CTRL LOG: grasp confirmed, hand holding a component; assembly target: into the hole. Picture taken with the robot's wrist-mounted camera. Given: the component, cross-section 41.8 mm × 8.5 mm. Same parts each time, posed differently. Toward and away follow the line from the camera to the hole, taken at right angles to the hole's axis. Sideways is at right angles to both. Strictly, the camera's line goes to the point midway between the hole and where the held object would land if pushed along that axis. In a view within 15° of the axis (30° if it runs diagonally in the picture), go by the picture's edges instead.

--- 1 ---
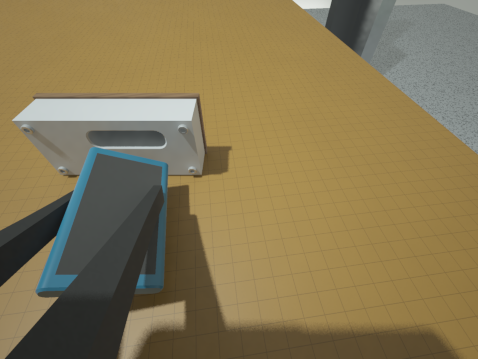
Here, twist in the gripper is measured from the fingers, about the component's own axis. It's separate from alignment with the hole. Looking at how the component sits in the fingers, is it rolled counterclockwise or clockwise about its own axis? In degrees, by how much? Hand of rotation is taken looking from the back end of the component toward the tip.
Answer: 28° clockwise
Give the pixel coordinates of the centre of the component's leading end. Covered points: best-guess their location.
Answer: (131, 159)
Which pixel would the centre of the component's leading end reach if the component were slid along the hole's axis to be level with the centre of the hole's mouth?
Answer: (138, 144)
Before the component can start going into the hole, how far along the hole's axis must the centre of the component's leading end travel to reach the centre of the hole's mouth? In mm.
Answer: 12.9 mm

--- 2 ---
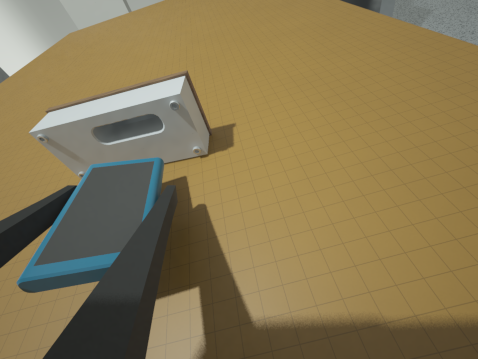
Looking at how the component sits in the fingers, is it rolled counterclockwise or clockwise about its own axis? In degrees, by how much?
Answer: 1° counterclockwise
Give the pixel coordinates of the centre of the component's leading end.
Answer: (128, 166)
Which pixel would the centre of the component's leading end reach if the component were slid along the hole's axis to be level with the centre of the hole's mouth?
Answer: (137, 144)
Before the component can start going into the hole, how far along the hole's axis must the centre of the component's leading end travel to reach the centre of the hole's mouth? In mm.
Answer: 20.8 mm

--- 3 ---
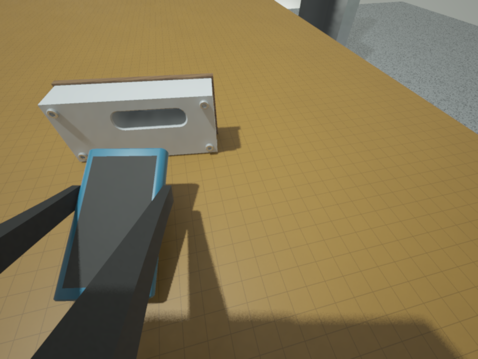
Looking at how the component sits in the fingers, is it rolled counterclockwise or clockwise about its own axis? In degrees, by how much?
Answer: 1° clockwise
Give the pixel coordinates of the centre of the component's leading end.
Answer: (130, 151)
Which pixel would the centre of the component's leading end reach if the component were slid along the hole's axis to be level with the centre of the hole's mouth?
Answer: (139, 119)
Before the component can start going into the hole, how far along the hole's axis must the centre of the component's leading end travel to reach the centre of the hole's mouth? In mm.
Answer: 30.3 mm

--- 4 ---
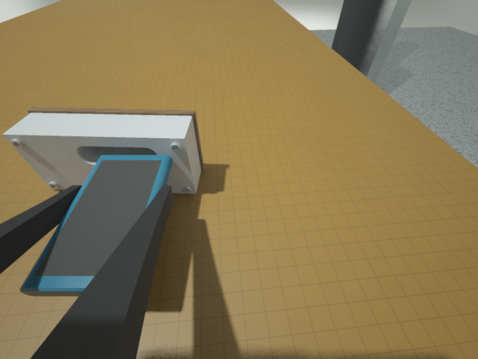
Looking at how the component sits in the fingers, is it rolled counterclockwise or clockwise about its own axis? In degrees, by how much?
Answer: 0°
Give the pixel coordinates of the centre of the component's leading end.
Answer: (137, 159)
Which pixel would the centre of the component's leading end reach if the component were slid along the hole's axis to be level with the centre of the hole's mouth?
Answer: (137, 158)
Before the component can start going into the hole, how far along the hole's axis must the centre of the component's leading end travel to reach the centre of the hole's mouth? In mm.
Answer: 1.0 mm

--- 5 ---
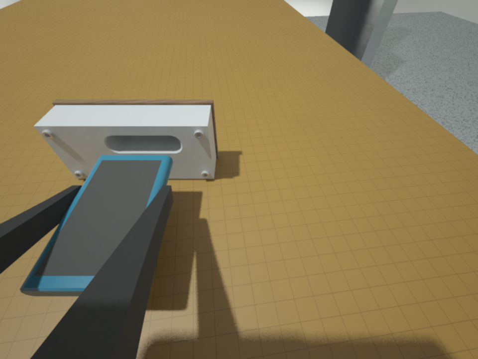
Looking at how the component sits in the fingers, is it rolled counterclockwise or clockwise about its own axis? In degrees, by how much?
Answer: 0°
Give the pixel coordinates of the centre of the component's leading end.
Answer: (137, 159)
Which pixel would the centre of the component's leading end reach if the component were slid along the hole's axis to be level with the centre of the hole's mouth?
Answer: (143, 144)
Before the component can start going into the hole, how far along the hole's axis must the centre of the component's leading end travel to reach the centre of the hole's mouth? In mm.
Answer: 13.4 mm

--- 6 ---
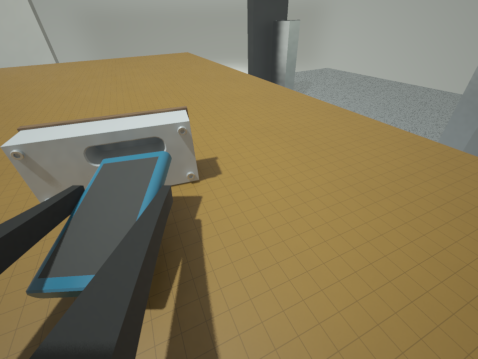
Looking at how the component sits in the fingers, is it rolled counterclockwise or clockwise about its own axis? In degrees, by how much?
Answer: 10° counterclockwise
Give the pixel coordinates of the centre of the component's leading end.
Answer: (137, 159)
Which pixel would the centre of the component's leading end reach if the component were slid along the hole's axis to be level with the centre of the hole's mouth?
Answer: (138, 149)
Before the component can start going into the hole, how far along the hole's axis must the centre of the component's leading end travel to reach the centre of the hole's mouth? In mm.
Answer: 13.9 mm

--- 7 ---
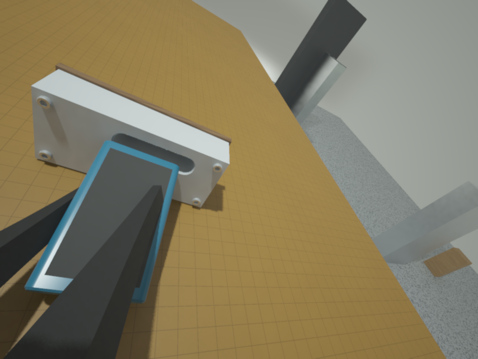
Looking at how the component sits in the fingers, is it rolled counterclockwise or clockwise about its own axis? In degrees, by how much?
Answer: 30° clockwise
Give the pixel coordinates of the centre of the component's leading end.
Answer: (144, 156)
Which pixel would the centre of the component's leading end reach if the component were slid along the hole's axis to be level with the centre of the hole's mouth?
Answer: (144, 155)
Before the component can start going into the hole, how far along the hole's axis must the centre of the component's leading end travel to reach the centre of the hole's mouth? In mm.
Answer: 1.2 mm

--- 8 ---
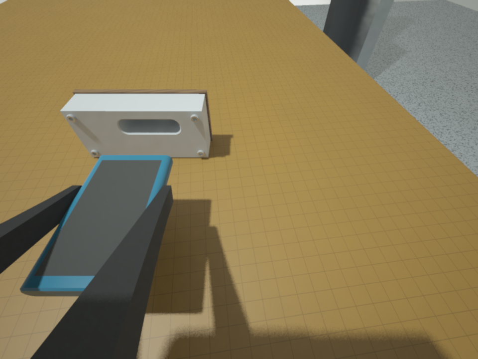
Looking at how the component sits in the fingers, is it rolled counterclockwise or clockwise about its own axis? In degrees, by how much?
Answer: 0°
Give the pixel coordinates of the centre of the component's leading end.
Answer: (137, 159)
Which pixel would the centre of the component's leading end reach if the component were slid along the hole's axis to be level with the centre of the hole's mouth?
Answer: (156, 113)
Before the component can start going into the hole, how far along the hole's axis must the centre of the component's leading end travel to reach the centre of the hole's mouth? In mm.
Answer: 46.2 mm
